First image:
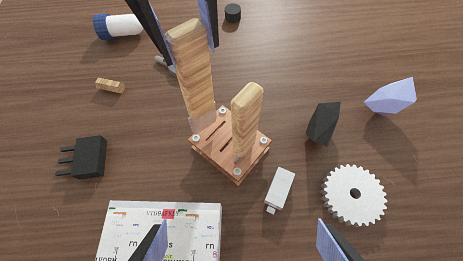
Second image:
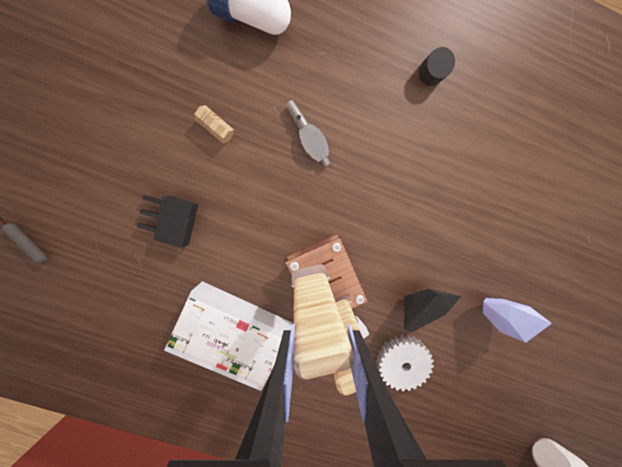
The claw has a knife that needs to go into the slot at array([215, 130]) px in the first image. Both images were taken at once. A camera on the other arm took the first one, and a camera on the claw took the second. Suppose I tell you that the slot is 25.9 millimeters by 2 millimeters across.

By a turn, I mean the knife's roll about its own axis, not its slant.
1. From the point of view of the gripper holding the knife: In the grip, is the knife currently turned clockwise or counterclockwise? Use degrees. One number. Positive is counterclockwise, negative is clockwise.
+12.2
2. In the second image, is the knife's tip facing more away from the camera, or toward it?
Away
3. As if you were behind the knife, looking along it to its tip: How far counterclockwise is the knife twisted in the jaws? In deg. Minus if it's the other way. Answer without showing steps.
+12.2
